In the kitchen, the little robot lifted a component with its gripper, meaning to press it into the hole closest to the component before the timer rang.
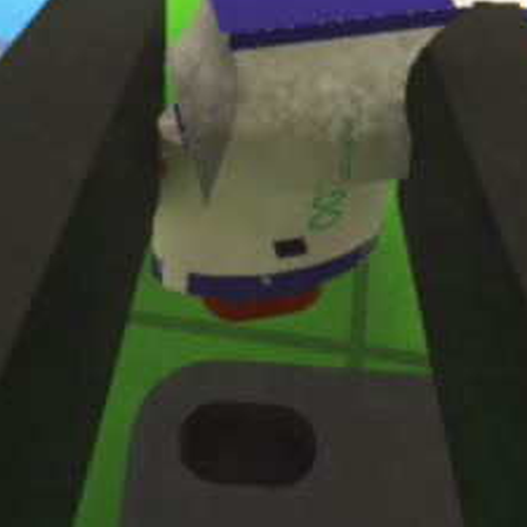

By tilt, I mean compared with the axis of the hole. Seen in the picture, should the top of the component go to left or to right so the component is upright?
left

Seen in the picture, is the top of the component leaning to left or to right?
right

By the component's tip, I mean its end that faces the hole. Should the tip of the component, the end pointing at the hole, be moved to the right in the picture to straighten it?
Yes

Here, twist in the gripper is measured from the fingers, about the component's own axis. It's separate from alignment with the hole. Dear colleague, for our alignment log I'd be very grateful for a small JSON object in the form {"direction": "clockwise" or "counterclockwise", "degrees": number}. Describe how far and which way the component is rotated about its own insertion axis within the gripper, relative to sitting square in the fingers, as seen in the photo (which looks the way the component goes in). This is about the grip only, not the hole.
{"direction": "counterclockwise", "degrees": 17}

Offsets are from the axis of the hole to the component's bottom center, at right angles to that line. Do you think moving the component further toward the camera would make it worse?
No

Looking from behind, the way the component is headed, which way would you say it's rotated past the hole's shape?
Counterclockwise.
